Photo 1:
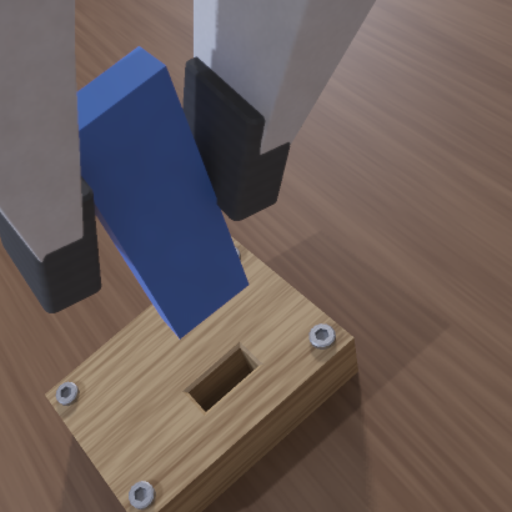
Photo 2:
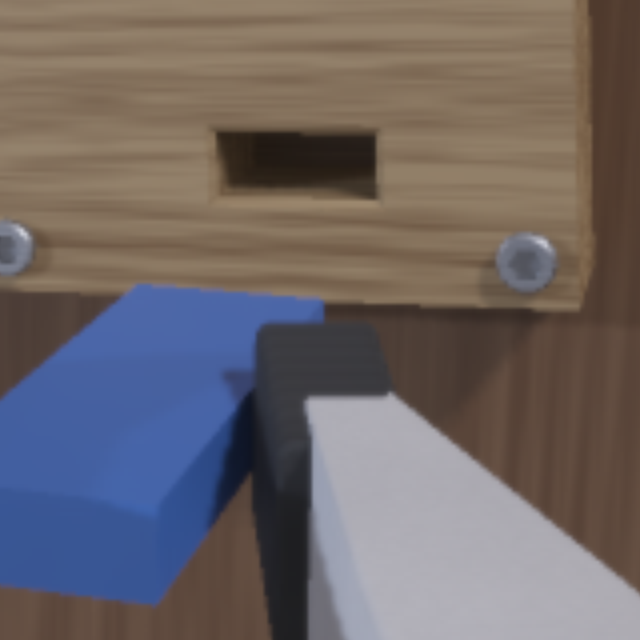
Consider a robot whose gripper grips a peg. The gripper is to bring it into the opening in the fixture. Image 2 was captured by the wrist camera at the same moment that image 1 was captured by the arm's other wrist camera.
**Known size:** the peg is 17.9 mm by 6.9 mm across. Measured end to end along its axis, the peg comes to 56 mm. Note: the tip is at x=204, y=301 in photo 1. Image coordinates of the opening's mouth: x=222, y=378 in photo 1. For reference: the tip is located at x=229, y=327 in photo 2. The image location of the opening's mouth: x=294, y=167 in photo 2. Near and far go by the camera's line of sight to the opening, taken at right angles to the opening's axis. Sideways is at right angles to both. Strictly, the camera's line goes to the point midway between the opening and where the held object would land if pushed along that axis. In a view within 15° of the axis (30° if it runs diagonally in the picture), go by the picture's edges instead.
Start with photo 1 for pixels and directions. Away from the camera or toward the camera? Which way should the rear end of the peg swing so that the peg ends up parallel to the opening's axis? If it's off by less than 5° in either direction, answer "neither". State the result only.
neither

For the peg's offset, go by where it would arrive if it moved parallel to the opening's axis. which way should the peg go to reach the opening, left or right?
left

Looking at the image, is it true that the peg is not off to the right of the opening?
No

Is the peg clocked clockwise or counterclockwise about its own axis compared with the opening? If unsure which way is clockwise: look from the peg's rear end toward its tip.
clockwise

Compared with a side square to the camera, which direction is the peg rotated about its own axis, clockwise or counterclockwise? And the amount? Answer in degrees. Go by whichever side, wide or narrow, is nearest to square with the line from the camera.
counterclockwise, 14°

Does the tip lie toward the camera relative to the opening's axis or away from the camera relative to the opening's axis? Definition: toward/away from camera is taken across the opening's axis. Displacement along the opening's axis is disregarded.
toward

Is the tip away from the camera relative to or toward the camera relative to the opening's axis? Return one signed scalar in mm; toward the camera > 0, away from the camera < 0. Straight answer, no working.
5.2

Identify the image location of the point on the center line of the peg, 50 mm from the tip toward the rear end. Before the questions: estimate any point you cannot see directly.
x=116, y=126

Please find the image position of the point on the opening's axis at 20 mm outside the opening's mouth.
x=204, y=345

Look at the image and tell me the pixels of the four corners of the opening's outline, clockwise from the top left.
x=187, y=391, x=239, y=346, x=258, y=364, x=205, y=411

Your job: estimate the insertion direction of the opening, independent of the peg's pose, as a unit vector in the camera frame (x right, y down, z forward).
[0.32, 0.51, 0.80]

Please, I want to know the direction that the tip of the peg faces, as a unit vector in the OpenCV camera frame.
[0.33, 0.51, 0.79]

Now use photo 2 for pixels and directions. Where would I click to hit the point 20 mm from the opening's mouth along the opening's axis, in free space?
x=254, y=205

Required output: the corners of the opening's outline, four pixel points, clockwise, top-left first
x=213, y=133, x=374, y=135, x=376, y=202, x=216, y=198

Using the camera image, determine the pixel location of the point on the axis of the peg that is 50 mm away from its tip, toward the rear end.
x=59, y=509

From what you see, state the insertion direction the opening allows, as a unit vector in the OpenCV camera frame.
[0.30, -0.12, 0.95]

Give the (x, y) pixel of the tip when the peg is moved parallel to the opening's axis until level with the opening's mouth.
x=323, y=221

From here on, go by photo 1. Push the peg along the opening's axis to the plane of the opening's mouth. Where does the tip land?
x=246, y=385
